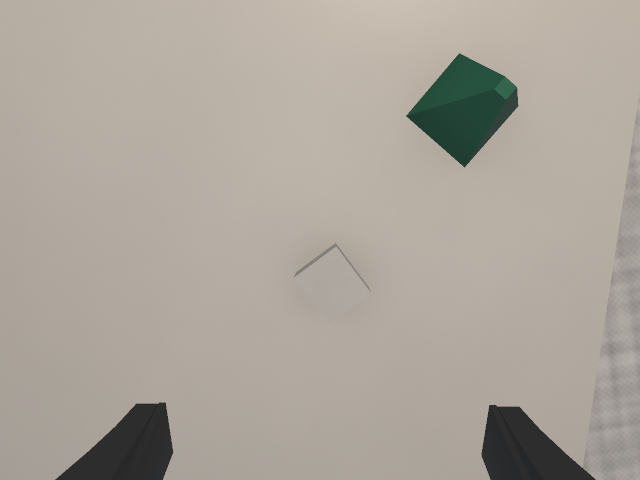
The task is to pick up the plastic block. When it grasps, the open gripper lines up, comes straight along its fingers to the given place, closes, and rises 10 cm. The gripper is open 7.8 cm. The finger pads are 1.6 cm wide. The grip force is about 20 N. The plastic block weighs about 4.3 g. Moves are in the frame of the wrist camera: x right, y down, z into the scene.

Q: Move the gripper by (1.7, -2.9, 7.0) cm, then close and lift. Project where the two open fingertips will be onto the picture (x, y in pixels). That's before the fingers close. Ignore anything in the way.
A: (267, 285) and (465, 286)

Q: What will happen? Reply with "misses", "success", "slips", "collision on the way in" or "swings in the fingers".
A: success
